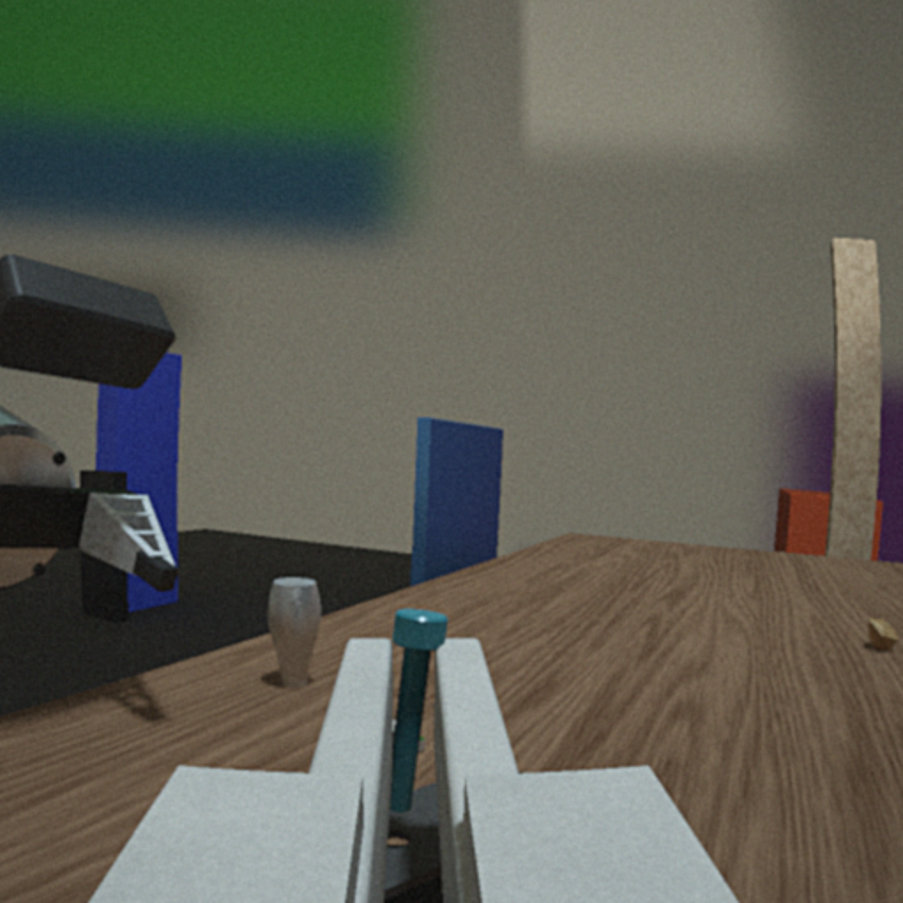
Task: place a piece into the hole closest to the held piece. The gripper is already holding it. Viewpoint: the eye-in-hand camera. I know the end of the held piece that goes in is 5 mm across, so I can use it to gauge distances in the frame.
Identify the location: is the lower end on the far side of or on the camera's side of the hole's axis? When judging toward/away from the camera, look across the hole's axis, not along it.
camera's side
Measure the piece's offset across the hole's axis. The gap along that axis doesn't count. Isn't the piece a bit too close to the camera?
Yes
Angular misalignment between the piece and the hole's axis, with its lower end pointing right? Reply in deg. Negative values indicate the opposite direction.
-4.5
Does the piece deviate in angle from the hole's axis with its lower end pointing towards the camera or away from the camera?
towards
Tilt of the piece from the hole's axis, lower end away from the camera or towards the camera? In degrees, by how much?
towards, 4.2°
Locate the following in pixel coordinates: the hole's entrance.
[395, 836]
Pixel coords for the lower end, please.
[397, 806]
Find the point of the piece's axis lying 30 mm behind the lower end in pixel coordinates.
[416, 656]
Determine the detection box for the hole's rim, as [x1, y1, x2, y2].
[380, 829, 411, 845]
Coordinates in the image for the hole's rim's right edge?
[411, 837]
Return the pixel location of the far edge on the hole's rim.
[396, 829]
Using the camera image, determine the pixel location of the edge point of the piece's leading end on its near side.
[397, 812]
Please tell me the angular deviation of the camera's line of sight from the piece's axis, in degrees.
64.5°
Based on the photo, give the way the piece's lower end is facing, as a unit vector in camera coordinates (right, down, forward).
[-0.12, 0.99, 0.03]
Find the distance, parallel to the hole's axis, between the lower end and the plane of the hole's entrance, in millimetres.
8.5 mm
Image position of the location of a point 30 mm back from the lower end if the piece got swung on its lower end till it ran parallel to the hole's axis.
[403, 658]
